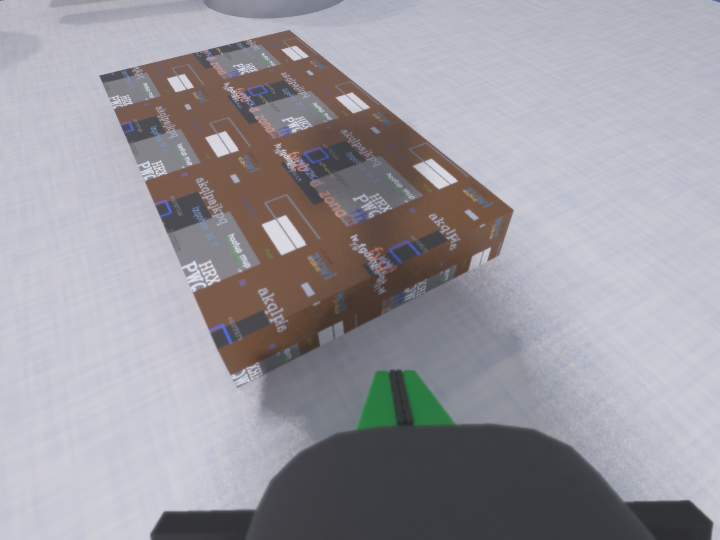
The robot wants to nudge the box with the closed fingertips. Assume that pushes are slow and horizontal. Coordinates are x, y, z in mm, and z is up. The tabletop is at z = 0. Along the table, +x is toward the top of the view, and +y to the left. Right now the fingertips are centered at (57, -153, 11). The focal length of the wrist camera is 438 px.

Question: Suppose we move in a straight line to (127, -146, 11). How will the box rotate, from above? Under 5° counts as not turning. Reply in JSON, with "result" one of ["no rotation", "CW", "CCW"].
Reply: {"result": "CCW"}
